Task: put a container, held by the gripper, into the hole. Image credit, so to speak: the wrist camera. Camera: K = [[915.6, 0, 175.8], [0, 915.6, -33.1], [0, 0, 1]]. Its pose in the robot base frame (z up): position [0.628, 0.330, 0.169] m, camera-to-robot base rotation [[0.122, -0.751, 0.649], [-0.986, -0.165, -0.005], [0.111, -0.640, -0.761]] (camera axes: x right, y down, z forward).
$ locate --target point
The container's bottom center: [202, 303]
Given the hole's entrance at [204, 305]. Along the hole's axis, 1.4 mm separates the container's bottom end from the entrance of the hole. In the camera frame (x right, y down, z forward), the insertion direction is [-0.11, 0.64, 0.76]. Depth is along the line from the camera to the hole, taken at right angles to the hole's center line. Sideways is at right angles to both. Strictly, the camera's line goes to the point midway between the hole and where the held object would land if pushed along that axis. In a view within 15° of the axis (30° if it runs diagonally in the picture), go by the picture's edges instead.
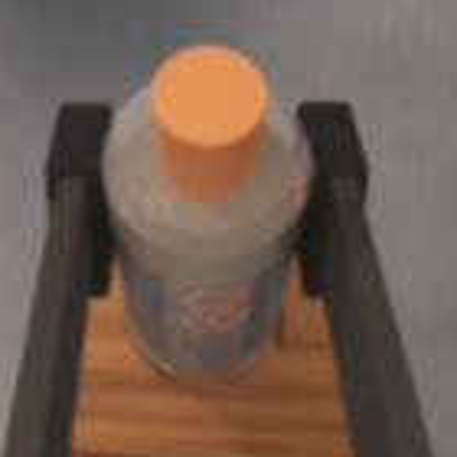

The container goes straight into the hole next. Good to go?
No. Swing the container's top 6° to the right and 3° away from the viewer, pivoting on its bottom. Then slide it straight in.
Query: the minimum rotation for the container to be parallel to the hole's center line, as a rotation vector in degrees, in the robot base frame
[7, 1, 0]
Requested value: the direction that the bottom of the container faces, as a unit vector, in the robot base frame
[0.02, -0.12, -0.99]
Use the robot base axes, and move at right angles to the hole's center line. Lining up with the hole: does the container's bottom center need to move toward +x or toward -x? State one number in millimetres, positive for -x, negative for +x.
-0.2
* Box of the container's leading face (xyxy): [138, 242, 266, 370]
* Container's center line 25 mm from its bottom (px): [204, 237]
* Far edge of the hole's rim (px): [230, 234]
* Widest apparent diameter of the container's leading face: 130 px
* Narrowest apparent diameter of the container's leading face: 127 px
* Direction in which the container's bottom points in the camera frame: [0.01, 0.64, 0.77]
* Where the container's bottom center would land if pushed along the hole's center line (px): [201, 306]
